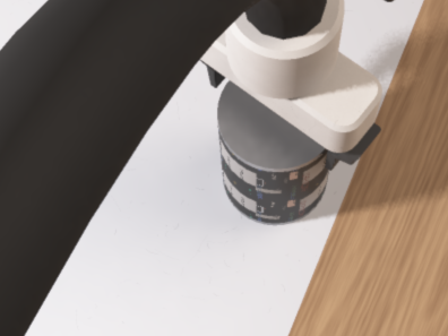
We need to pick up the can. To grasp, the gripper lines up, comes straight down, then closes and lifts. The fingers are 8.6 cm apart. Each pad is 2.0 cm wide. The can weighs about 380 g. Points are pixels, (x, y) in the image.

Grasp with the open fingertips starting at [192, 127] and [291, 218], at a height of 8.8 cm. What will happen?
It slips out as the fingers close.
